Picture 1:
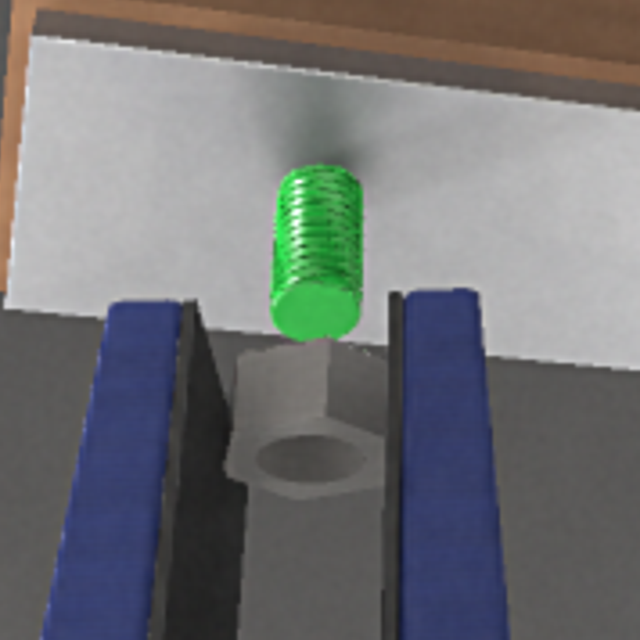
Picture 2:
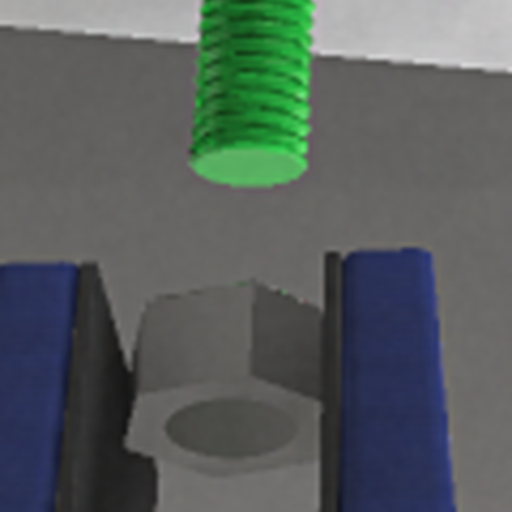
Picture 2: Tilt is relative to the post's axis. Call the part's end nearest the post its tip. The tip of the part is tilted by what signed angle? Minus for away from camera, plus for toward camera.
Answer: -13°
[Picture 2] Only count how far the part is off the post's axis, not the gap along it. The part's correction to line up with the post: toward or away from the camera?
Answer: Toward
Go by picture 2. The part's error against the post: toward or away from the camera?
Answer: Away
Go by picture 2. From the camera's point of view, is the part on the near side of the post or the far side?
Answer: The far side.
